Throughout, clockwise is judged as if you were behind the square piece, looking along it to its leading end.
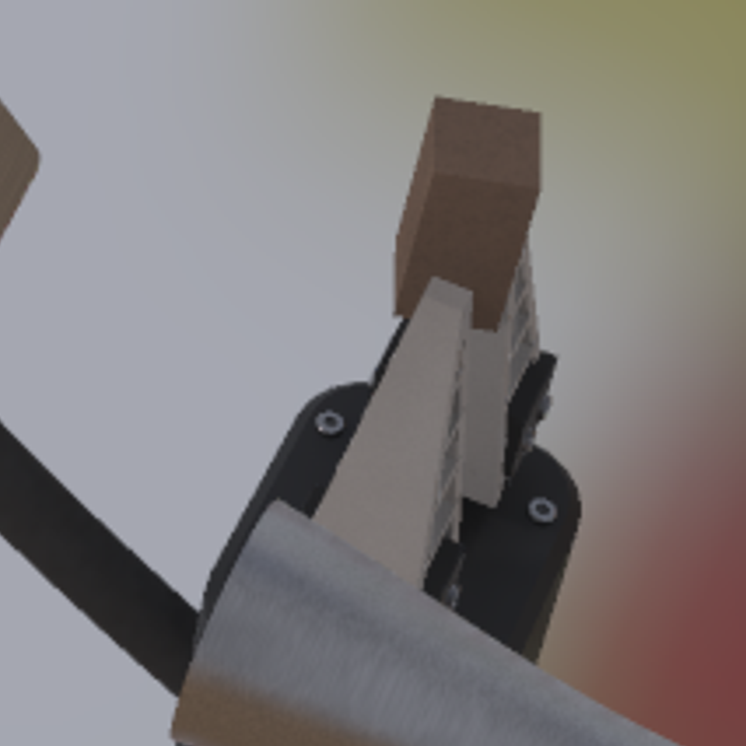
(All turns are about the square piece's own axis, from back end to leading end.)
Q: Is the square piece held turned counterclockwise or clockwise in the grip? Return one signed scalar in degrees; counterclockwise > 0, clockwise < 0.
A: -20
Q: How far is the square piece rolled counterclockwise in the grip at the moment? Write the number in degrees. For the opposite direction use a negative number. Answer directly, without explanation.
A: -20
